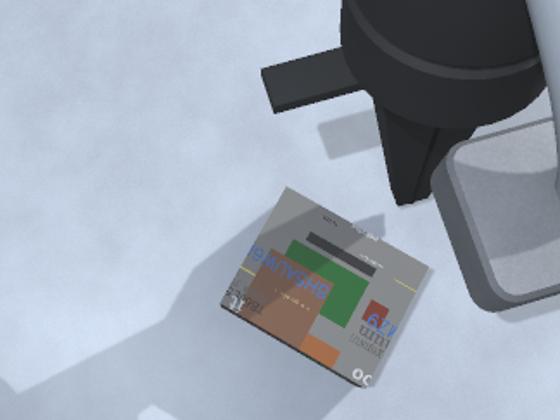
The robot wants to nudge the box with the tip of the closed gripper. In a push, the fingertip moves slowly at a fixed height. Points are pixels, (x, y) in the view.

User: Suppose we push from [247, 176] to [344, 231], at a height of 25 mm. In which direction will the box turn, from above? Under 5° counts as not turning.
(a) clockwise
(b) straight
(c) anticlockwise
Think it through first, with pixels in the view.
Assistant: In the view, it goes mostly right.
The center of mass is at [321, 287].
The push's line passes above the center of mass.
Pushing right, above the center of mass, turns it clockwise.
Answer: a
